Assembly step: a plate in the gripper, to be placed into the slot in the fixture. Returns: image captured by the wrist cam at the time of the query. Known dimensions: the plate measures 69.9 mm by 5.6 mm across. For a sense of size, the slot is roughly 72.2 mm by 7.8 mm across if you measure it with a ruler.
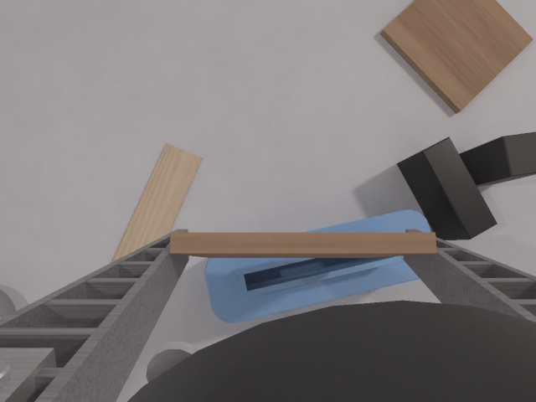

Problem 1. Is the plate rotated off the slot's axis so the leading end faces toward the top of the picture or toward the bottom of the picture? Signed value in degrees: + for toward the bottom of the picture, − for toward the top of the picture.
2
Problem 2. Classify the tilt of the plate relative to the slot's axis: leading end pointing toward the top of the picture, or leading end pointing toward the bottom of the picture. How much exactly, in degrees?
2 degrees down
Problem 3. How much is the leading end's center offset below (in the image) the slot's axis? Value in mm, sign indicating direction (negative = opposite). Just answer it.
-6.6
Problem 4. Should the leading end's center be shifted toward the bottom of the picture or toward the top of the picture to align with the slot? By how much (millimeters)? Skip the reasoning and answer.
6.6 mm down
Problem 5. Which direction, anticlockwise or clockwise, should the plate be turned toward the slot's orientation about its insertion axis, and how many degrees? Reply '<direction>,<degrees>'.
anticlockwise,12
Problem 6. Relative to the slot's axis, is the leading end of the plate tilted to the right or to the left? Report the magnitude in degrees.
6 degrees right
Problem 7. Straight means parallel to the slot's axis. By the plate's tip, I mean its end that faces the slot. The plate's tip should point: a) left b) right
a
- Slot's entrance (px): [320, 265]
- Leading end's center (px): [289, 251]
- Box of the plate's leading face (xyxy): [209, 245, 369, 257]
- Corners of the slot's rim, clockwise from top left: [243, 274], [390, 240], [394, 256], [247, 291]
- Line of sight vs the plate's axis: 3 degrees
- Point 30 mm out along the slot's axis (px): [337, 268]
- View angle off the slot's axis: 13 degrees
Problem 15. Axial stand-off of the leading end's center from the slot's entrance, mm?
Unclear when looking along the axis: probably 9 to 29 mm. A look from the side would help.
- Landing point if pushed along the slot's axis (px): [285, 251]
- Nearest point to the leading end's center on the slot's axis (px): [326, 266]
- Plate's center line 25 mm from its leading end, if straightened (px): [298, 252]
